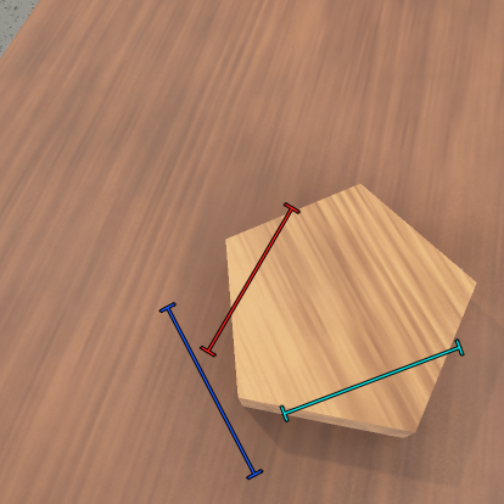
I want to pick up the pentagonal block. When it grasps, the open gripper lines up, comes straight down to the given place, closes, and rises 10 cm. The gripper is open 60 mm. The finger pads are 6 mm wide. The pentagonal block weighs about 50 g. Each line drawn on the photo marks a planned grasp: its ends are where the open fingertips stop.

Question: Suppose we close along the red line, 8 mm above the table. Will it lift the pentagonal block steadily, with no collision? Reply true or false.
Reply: false
